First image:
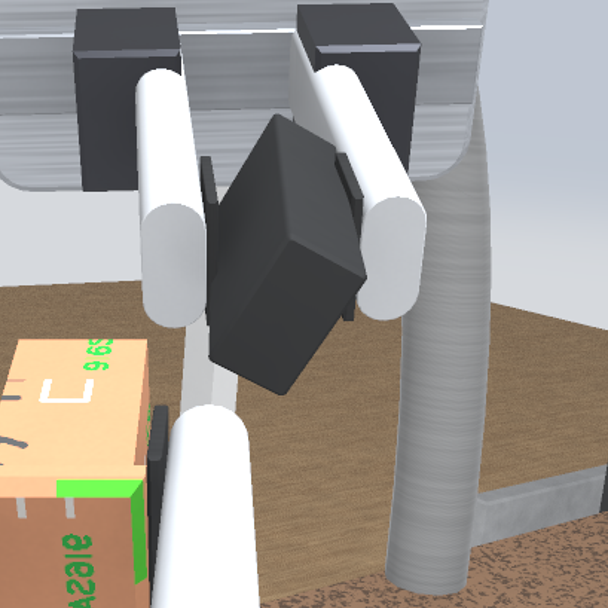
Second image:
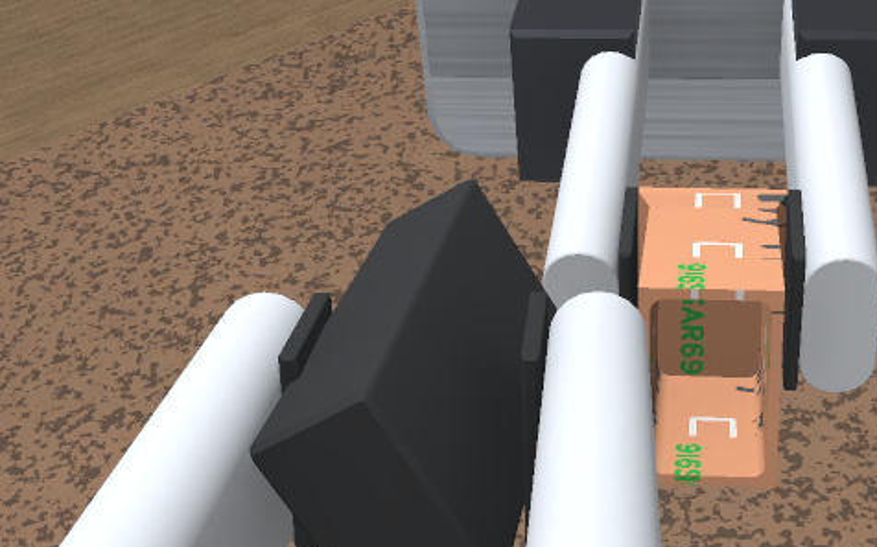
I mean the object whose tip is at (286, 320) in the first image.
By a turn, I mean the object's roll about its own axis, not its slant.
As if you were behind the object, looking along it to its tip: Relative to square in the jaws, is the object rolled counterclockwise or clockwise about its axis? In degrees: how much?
Counterclockwise, 30 deg

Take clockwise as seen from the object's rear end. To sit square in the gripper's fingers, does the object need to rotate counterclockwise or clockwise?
Clockwise

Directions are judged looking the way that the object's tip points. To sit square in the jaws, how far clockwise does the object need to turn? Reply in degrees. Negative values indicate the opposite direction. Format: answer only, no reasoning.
30
